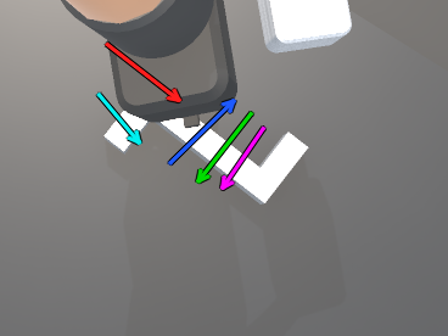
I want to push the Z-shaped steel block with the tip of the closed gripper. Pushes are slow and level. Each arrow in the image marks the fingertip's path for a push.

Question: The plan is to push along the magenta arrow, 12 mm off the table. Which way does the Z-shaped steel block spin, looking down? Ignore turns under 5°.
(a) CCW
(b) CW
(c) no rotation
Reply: b
